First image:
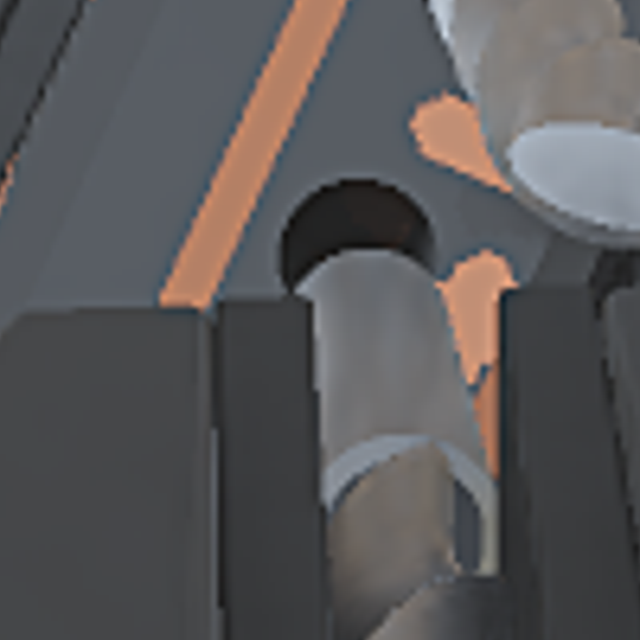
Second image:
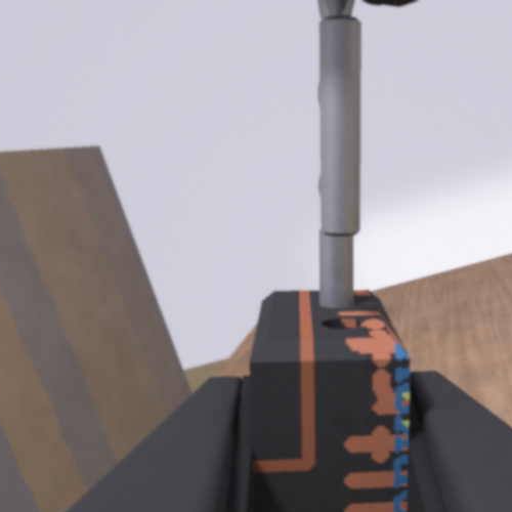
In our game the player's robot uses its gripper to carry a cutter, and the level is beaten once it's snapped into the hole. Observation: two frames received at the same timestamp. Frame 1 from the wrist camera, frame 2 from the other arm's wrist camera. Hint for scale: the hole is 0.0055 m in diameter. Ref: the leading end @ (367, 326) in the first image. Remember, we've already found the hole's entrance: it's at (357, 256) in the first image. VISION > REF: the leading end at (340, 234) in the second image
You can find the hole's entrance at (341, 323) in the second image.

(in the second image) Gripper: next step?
It's lined up and straight, so push it straight in.
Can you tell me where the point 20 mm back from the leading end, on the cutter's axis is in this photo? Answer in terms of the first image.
(393, 476)
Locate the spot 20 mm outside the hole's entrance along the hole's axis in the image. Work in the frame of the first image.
(379, 381)
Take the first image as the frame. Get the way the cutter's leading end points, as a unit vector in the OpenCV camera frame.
[-0.10, -0.09, 0.99]
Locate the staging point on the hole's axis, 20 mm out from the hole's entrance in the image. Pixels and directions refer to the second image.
(341, 174)
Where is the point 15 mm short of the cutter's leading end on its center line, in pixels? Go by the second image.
(340, 116)
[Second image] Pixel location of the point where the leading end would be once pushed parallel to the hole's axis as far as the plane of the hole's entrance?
(340, 323)
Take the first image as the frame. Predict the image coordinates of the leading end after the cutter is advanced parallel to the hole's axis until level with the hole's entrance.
(355, 254)
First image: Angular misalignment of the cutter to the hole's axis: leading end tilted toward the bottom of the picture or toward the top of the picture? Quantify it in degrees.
0°
